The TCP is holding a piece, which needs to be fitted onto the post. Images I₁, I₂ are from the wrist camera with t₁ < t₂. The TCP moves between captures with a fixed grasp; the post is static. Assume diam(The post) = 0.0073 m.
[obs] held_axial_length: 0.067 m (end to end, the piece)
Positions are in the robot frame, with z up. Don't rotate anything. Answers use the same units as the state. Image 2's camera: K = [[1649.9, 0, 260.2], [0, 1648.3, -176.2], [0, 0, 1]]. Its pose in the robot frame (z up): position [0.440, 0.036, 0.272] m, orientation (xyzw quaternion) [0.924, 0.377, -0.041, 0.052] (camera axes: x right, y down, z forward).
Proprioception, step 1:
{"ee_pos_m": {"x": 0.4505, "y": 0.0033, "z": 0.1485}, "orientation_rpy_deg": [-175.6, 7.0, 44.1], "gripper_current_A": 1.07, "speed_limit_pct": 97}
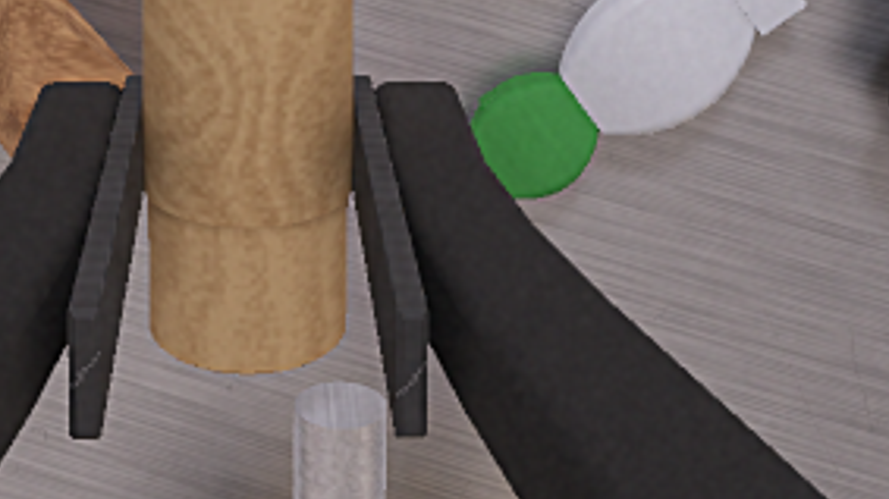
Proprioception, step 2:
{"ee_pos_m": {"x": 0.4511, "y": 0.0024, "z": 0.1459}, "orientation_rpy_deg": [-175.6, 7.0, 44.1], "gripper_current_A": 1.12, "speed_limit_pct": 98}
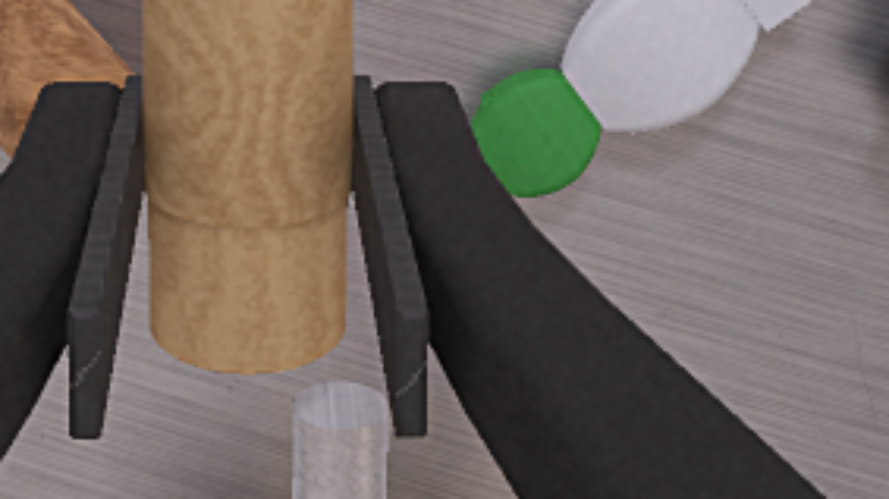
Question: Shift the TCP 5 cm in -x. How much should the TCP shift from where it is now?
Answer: {"x": -0.0500, "y": 0.0000, "z": 0.0000}

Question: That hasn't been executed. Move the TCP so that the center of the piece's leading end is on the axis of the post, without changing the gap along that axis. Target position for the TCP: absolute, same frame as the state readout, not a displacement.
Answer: {"x": 0.4563, "y": 0.0073, "z": 0.1456}

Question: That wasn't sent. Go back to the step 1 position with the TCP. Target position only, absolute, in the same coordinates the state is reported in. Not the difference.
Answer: {"x": 0.4505, "y": 0.0033, "z": 0.1485}
